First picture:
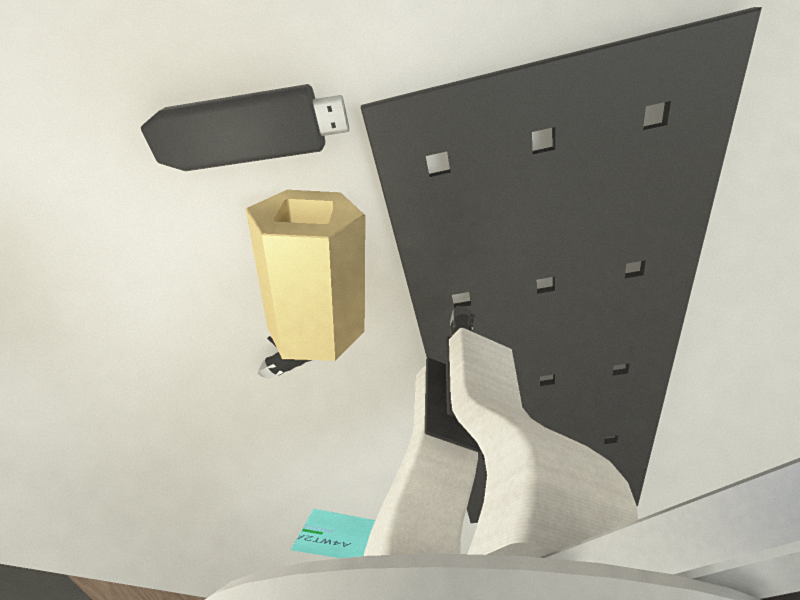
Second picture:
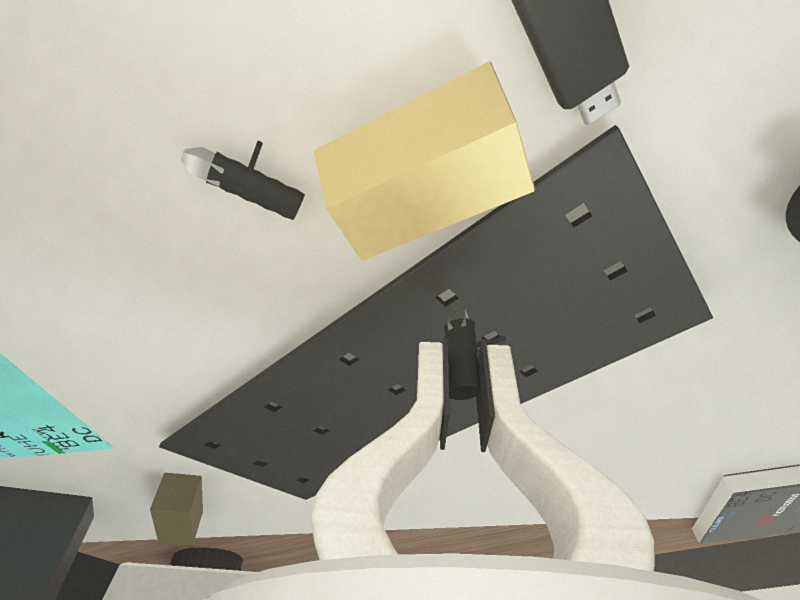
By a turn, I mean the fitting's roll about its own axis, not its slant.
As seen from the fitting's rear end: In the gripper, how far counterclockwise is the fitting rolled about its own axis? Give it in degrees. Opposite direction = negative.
22

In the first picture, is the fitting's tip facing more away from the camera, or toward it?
away

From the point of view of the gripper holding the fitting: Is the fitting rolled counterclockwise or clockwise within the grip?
counterclockwise

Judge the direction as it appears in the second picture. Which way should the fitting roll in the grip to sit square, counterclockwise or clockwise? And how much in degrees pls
22° clockwise
